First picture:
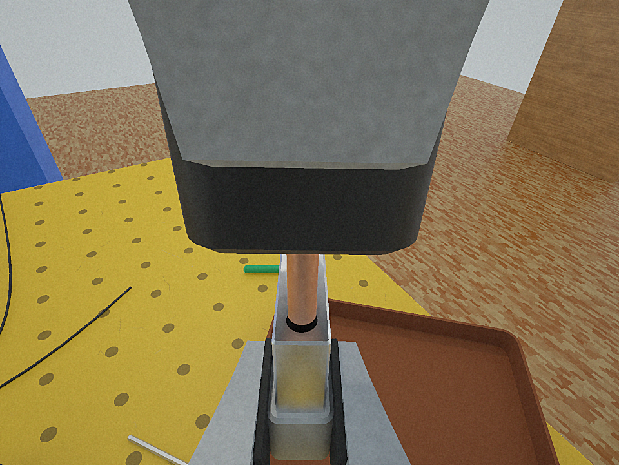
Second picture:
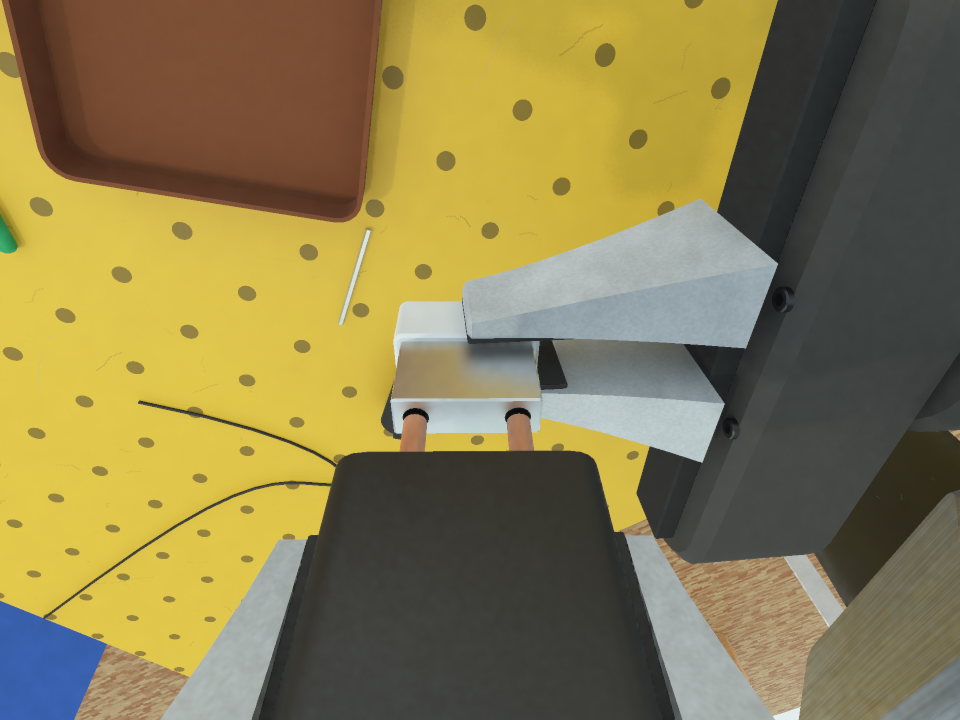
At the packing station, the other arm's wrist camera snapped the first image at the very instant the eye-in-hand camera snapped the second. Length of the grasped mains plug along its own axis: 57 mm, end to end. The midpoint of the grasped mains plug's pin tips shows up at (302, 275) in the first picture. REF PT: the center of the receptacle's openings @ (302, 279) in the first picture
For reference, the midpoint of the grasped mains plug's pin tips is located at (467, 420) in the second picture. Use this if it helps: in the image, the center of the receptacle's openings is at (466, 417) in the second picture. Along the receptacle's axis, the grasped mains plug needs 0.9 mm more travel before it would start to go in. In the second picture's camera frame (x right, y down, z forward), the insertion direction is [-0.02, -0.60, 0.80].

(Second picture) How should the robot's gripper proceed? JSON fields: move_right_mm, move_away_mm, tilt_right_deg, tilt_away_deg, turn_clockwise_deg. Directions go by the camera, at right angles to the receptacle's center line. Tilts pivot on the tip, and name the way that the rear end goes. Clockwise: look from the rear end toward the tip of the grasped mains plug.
{"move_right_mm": 0.0, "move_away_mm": 0.0, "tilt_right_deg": 0, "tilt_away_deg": 0, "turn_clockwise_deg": 0}
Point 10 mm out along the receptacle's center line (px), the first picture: (302, 232)
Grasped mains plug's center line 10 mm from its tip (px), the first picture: (302, 228)
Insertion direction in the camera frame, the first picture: [-0.02, 0.84, 0.55]
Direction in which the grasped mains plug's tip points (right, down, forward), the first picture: [-0.02, 0.84, 0.55]
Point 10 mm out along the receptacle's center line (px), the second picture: (467, 457)
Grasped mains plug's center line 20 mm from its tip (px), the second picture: (467, 509)
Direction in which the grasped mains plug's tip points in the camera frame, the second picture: [-0.02, -0.60, 0.80]
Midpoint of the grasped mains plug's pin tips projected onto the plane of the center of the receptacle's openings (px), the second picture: (466, 417)
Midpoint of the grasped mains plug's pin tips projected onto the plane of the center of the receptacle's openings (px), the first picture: (302, 279)
